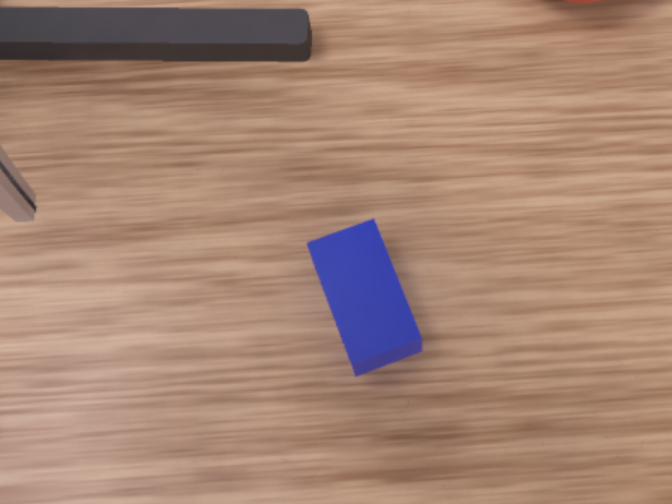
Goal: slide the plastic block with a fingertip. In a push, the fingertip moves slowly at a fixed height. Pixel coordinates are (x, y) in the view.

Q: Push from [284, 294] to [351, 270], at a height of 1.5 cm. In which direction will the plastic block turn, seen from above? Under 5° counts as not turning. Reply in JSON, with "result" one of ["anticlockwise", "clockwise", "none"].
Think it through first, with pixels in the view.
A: In the view, it goes mostly right.
The center of mass is at [364, 297].
The push's line passes above the center of mass.
Pushing right, above the center of mass, turns it clockwise.
Answer: {"result": "clockwise"}
